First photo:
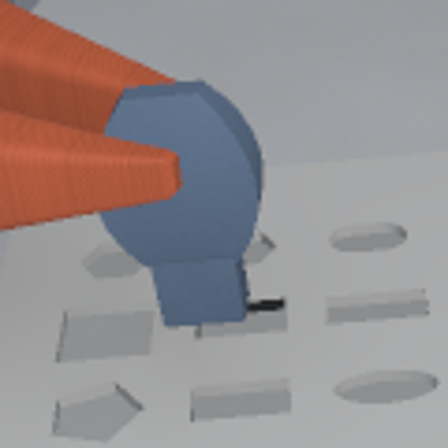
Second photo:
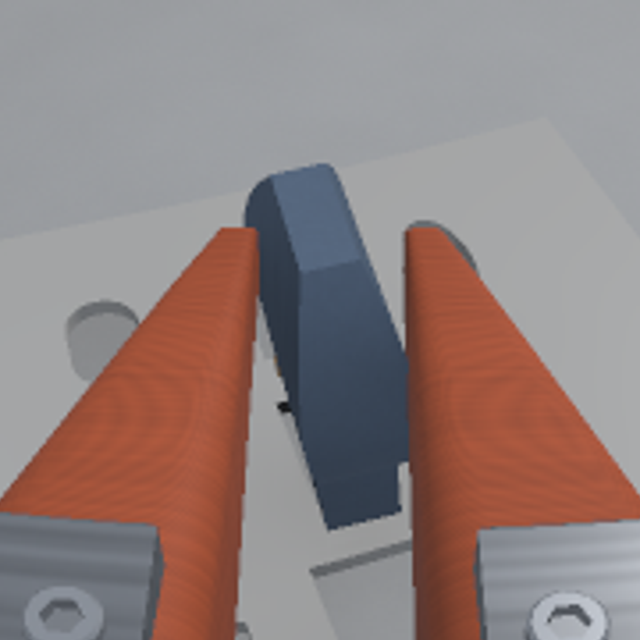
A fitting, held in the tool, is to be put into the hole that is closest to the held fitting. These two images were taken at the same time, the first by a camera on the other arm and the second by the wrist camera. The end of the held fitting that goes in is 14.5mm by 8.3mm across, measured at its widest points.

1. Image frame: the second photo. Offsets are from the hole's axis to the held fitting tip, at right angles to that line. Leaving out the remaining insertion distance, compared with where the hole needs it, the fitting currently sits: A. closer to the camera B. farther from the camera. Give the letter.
A
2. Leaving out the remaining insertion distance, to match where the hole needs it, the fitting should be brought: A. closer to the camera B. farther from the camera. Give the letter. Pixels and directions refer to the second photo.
B
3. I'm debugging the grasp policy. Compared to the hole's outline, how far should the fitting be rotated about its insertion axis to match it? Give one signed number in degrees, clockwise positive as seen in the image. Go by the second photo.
-4°
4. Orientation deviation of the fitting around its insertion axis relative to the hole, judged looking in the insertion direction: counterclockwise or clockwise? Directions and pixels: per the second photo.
clockwise
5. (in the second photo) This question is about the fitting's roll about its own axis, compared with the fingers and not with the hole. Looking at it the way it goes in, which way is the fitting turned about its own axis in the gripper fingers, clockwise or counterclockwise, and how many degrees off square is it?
15° counterclockwise
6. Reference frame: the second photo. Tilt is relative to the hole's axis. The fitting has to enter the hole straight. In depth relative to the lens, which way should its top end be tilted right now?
Away from the lens
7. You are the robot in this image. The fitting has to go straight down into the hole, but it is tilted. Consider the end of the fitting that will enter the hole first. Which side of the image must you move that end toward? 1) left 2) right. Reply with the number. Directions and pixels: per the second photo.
1
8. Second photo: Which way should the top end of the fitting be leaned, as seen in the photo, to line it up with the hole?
Right
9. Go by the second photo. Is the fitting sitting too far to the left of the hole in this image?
No
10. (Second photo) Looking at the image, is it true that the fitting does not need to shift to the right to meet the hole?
Yes
